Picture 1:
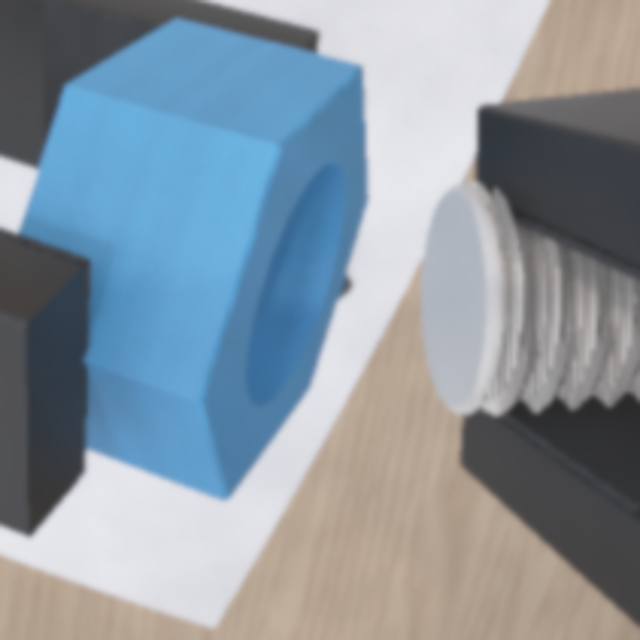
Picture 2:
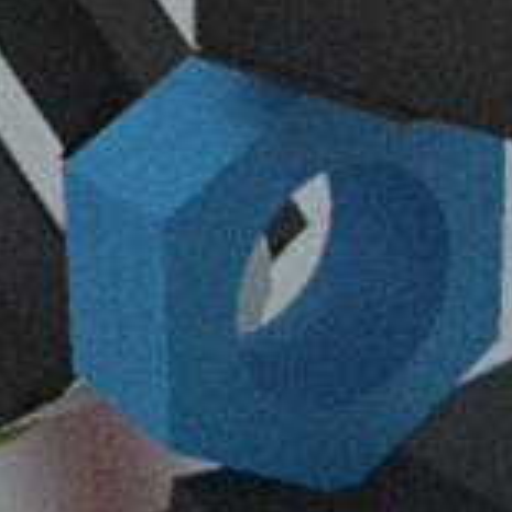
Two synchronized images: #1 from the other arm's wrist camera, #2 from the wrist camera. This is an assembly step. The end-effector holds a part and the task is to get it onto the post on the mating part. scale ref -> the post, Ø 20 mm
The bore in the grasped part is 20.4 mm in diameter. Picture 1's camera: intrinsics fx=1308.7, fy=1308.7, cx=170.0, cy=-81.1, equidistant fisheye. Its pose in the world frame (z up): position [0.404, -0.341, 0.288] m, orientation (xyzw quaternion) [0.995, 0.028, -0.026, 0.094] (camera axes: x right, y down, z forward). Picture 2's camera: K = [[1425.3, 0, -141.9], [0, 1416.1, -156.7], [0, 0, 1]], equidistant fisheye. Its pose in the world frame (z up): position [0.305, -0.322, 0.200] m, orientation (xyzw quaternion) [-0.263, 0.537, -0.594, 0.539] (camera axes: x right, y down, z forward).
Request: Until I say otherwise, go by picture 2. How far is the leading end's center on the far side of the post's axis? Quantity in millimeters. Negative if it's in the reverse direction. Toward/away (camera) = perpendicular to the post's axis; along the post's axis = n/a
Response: -1.7
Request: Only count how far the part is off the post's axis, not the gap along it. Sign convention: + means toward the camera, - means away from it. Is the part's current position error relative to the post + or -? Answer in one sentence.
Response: The error is +.
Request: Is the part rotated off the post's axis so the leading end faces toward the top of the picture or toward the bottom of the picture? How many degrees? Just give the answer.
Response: up, 29 deg
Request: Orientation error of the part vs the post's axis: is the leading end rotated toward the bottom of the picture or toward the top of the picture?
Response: up
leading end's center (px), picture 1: [298, 286]
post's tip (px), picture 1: [451, 299]
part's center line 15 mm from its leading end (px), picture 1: [131, 233]
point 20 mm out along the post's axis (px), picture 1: [209, 302]
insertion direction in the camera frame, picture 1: [1.00, 0.04, 0.08]
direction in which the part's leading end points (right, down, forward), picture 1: [0.89, 0.20, -0.40]
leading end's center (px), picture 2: [233, 230]
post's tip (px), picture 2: [186, 264]
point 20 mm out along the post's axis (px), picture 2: [293, 209]
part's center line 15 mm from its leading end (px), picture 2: [334, 280]
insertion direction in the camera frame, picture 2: [-0.24, 0.48, 0.85]
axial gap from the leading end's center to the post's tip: 13.1 mm
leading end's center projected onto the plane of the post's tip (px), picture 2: [168, 263]
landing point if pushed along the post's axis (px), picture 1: [456, 283]
